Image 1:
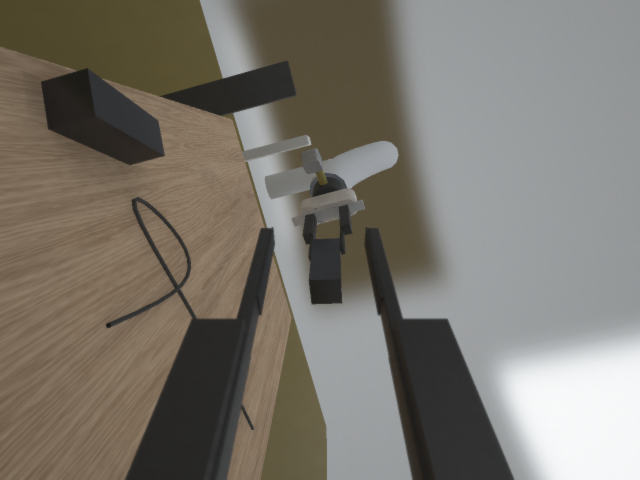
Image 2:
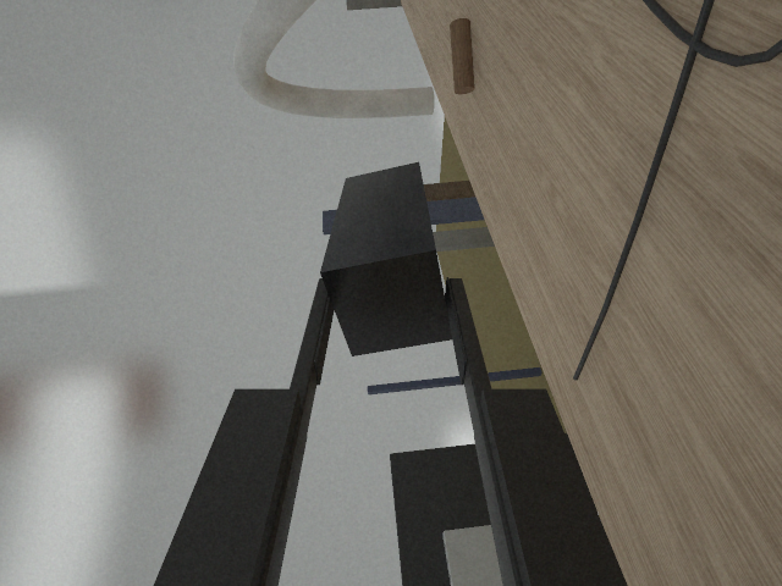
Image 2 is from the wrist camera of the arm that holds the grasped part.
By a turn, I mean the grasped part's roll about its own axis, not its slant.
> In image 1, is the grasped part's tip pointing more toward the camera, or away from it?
toward
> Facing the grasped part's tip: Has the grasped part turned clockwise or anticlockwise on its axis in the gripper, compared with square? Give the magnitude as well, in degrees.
clockwise, 12.7°
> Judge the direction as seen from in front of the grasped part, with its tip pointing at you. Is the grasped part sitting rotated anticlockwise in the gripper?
no
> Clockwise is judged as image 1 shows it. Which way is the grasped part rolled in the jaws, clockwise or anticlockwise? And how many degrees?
clockwise, 12.7°
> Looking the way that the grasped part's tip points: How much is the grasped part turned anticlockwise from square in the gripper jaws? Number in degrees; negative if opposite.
12.7
